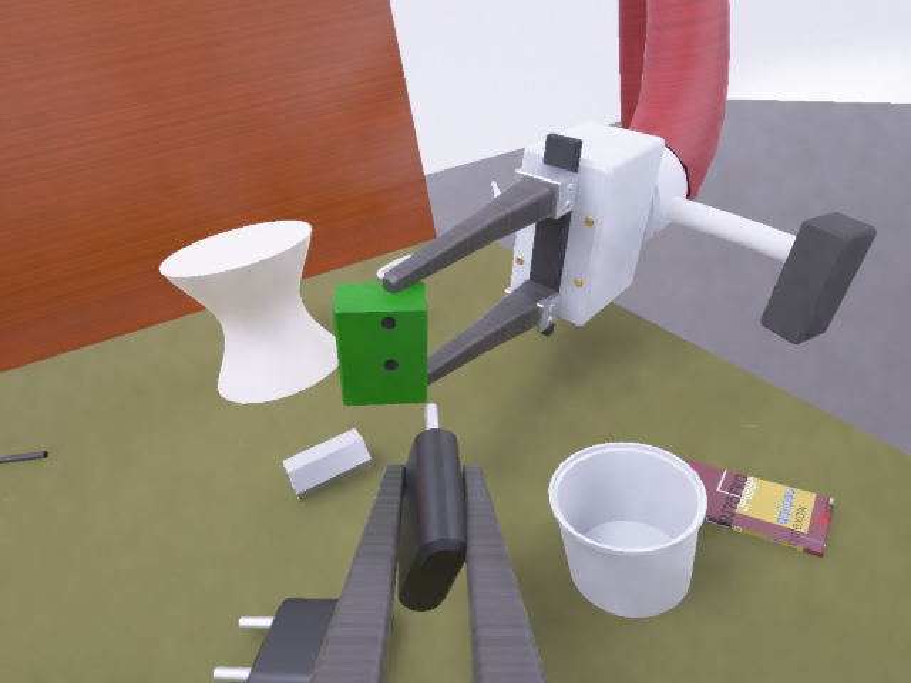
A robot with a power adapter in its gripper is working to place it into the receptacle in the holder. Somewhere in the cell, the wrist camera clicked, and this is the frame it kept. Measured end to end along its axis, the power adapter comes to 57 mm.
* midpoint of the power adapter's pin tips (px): (424, 425)
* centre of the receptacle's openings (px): (389, 344)
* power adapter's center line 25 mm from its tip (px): (427, 485)
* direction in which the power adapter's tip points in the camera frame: [-0.08, -0.62, 0.78]
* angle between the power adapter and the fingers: 18°
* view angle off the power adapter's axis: 48°
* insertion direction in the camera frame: [-0.08, -0.58, 0.81]
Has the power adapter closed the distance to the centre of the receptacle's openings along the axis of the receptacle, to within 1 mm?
no
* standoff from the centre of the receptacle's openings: 24.4 mm
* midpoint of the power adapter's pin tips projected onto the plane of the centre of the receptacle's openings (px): (420, 380)
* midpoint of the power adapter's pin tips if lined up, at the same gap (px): (389, 388)
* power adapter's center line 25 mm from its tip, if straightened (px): (427, 482)
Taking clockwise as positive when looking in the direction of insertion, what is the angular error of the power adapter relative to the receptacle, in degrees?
14°
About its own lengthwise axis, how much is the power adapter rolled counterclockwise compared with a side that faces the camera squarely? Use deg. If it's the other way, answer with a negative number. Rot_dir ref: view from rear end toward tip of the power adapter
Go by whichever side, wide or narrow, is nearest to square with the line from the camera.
-16
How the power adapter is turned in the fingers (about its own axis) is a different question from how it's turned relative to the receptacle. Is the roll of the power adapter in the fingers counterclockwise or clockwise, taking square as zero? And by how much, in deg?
14° clockwise
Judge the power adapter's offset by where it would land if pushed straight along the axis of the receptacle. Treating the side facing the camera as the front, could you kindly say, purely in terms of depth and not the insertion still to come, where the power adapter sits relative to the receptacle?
Behind it
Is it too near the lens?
No
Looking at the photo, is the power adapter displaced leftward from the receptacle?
No
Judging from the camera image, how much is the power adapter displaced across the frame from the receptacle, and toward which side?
11.0 mm toward the right
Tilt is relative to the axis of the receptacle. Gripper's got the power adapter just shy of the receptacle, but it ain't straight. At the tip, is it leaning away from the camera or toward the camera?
Toward
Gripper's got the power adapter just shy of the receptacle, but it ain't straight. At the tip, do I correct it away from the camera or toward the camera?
Away
